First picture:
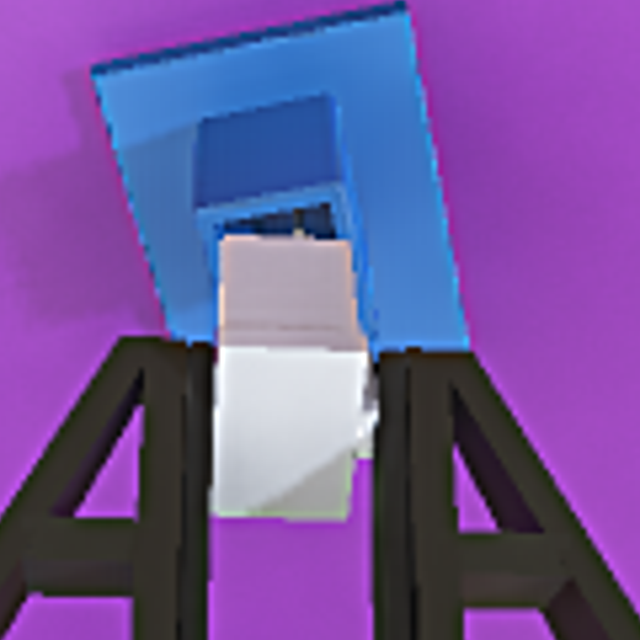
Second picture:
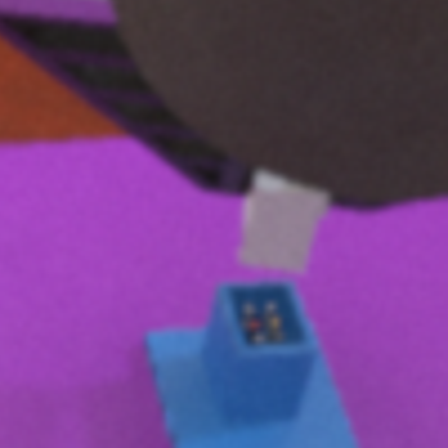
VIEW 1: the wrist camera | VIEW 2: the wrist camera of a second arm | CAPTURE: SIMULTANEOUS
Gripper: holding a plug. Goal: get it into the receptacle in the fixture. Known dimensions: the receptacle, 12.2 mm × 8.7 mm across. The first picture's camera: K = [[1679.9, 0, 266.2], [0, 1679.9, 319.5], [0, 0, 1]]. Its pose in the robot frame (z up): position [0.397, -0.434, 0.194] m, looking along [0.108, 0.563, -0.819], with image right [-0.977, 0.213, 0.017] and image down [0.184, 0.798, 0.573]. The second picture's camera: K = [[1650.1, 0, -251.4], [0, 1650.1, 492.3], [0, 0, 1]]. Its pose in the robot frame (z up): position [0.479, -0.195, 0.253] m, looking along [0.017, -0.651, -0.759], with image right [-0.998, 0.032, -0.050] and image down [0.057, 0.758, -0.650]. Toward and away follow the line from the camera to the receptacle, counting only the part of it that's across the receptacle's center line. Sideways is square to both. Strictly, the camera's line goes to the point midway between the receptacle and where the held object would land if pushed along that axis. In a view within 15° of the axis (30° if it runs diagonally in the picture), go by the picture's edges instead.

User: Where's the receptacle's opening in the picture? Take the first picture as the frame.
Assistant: (288, 281)
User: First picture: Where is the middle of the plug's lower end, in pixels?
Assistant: (280, 308)
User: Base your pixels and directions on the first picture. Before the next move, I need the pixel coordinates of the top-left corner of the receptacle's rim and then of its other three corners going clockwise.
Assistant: (213, 224), (329, 202), (359, 334), (249, 355)
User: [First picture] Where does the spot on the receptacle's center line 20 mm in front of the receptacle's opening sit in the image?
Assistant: (296, 450)
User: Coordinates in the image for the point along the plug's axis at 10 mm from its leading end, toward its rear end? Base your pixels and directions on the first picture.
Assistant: (283, 397)
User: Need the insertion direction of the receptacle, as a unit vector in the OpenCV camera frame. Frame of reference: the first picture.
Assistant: [-0.02, -0.57, 0.82]
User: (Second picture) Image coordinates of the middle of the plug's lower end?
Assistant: (272, 241)
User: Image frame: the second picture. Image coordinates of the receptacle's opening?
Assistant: (266, 314)
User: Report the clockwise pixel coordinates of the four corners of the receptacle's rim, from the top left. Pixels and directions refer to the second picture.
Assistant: (226, 287), (286, 283), (308, 343), (245, 346)
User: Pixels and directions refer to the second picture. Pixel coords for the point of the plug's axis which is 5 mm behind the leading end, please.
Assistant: (279, 213)
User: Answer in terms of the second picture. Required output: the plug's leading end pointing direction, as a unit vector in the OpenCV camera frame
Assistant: [0.05, 0.65, 0.76]
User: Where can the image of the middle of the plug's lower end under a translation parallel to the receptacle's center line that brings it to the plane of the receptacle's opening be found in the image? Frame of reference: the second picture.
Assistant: (259, 293)
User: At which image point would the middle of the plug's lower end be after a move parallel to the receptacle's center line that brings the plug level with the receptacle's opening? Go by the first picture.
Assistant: (276, 232)
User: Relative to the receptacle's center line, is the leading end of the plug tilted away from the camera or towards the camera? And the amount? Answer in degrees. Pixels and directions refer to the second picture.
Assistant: 0 deg
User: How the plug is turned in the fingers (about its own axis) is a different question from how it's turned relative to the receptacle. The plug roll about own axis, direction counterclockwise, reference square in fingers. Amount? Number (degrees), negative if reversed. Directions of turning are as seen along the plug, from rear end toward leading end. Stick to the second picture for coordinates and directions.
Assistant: 0
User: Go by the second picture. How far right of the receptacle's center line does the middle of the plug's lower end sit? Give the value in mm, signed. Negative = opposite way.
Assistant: -1.6
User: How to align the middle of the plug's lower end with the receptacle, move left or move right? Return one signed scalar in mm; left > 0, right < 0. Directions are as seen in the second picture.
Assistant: -1.6
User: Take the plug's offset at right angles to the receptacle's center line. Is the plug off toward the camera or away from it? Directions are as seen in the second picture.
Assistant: away
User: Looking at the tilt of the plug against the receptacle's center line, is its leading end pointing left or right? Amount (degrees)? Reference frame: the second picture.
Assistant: 0 deg
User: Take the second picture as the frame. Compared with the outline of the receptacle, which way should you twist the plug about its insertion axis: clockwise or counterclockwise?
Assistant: Twist it counterclockwise.
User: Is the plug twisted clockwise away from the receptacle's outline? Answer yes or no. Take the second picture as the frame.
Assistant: Yes
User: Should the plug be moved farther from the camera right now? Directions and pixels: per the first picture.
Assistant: Yes
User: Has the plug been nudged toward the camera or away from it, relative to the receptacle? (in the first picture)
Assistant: Toward it
